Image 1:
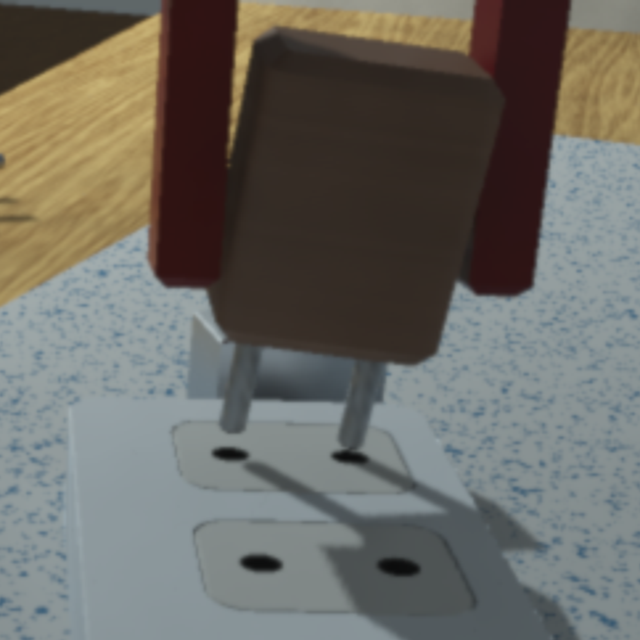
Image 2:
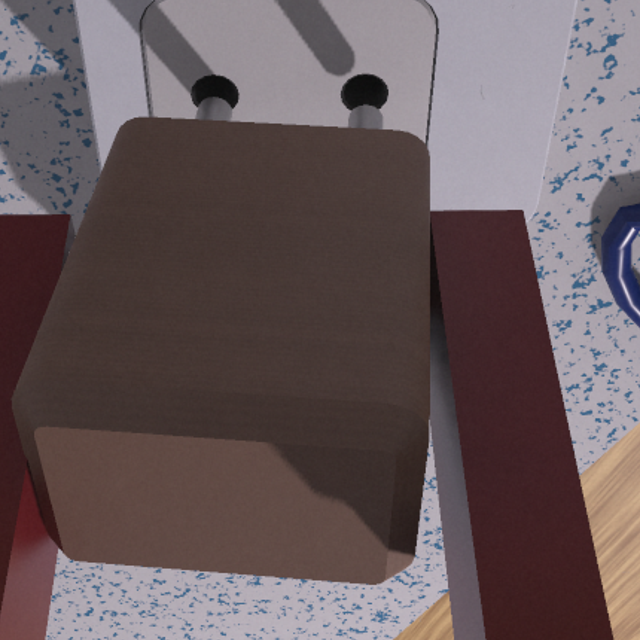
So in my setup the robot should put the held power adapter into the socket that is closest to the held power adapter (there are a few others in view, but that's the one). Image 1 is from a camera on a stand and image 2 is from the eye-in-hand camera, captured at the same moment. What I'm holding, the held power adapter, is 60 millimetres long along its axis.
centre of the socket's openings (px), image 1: (290, 455)
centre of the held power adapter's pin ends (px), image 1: (290, 437)
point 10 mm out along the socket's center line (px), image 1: (296, 396)
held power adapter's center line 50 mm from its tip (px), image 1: (363, 121)
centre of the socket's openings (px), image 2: (289, 94)
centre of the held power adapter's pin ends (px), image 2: (290, 113)
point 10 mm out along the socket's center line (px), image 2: (290, 141)
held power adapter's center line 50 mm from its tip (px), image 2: (235, 418)
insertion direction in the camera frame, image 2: [-0.02, -0.67, 0.74]
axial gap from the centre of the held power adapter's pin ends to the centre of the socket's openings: 2.7 mm
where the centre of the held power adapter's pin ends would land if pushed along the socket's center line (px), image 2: (290, 101)
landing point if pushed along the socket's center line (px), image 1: (288, 453)

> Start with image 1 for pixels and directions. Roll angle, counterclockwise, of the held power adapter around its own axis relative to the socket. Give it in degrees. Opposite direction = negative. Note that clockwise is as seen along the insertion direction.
0

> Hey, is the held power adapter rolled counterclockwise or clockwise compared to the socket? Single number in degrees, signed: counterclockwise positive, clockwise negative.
0

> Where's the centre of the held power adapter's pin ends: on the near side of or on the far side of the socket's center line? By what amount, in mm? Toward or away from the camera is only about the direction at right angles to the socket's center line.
far side, 1.0 mm

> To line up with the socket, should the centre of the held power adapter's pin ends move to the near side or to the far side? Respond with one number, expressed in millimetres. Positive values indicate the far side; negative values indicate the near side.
-1.0

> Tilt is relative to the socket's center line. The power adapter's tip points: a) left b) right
a

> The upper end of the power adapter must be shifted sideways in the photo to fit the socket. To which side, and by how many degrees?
Left, 6°

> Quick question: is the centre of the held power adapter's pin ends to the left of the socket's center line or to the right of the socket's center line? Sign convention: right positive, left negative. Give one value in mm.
-0.3

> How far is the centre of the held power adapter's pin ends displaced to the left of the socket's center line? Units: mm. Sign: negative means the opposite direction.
+0.3

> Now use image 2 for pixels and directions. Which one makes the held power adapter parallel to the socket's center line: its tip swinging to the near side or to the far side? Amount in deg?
near side, 1°
